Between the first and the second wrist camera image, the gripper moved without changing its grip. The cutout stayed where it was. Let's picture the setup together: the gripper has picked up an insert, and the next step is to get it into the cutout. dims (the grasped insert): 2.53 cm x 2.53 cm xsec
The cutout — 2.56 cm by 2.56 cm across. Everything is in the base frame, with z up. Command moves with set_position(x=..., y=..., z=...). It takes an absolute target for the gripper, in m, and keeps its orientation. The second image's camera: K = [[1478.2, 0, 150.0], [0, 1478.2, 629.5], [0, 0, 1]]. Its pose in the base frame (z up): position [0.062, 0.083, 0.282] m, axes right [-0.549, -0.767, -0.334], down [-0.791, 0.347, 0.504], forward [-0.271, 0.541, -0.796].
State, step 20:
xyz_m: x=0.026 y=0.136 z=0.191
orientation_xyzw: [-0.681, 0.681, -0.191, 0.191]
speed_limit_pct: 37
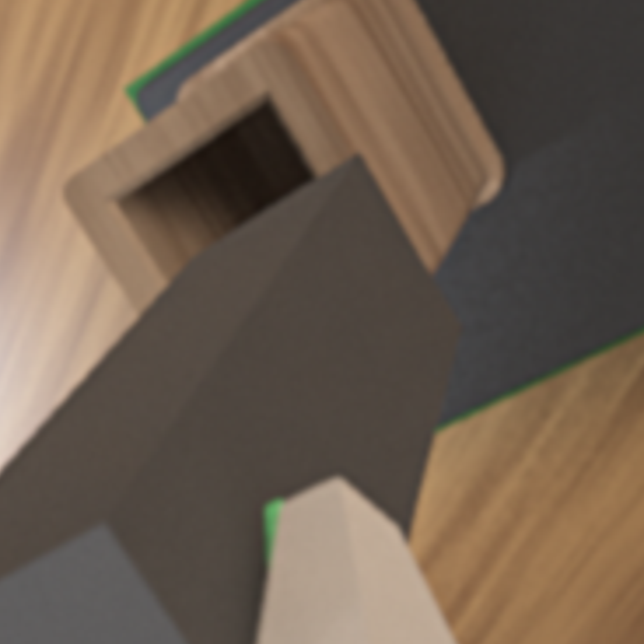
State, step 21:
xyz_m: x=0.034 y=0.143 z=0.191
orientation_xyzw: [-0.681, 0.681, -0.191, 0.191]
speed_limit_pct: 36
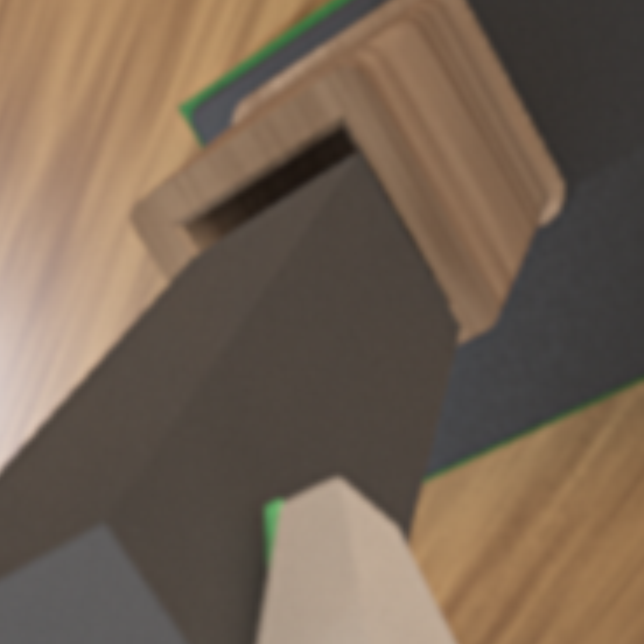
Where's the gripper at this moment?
x=0.034 y=0.143 z=0.191
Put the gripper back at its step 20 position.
set_position(x=0.026, y=0.136, z=0.191)
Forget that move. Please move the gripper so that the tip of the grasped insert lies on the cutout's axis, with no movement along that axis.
set_position(x=0.037, y=0.145, z=0.191)
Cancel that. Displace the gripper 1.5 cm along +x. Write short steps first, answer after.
Now at x=0.034 y=0.143 z=0.191
Move by x=0.015 y=0.000 z=0.000
x: 0.034 + 0.015 = 0.049
y: 0.143 + 0.000 = 0.143
z: 0.191 + 0.000 = 0.191
Answer: set_position(x=0.049, y=0.143, z=0.191)
